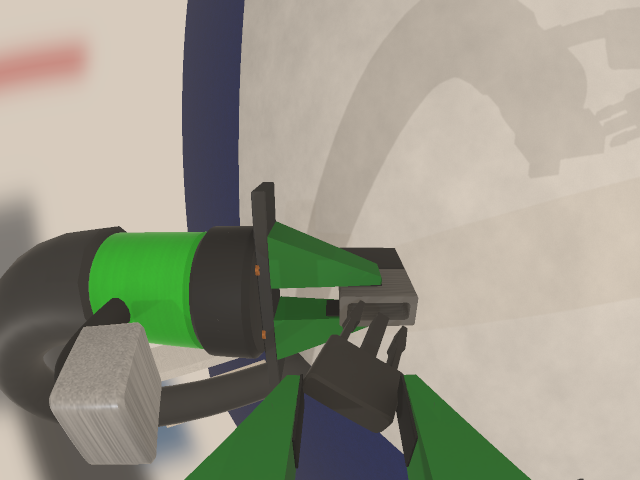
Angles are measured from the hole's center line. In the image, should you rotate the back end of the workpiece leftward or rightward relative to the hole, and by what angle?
Rightward, 17.8°
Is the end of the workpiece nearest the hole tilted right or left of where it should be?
right
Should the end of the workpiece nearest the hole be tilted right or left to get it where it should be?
left
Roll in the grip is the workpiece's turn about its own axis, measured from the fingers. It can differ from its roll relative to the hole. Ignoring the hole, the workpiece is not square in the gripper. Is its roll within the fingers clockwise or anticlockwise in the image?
Clockwise
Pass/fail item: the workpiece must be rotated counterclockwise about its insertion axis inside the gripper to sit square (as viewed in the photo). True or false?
True
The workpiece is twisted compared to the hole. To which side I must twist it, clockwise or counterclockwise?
Counterclockwise
